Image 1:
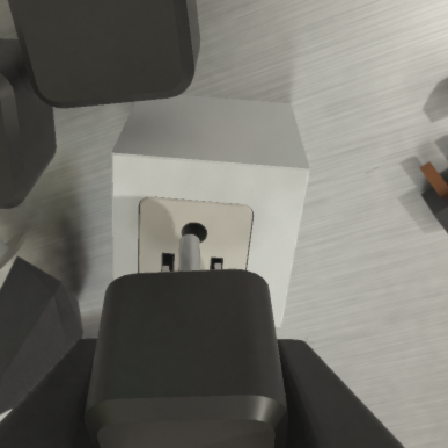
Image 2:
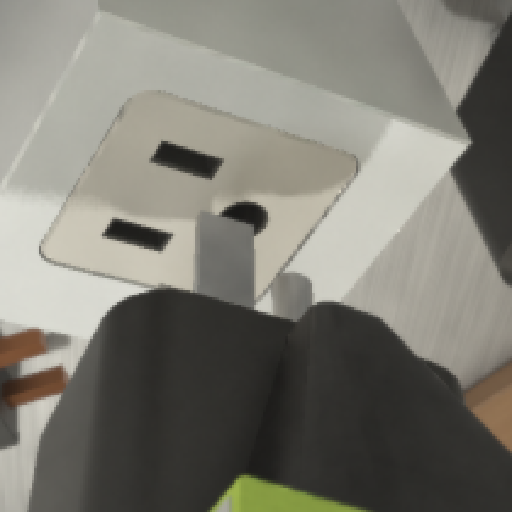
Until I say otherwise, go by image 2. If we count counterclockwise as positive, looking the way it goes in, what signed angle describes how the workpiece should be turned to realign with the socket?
-6.6°
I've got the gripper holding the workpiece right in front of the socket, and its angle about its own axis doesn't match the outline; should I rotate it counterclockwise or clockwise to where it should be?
Rotate it 6.6° clockwise.
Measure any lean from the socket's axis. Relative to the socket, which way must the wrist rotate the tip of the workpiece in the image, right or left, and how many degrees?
Left, 9.9 degrees
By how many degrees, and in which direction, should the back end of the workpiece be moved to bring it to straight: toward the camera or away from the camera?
2.4°, away from the camera
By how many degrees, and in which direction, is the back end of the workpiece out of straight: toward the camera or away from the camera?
2.4°, toward the camera
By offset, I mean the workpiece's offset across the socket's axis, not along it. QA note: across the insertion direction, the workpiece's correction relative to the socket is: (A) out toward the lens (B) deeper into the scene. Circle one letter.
A
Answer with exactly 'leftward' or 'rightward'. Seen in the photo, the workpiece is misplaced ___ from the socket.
rightward
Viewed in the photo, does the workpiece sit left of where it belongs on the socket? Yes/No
No
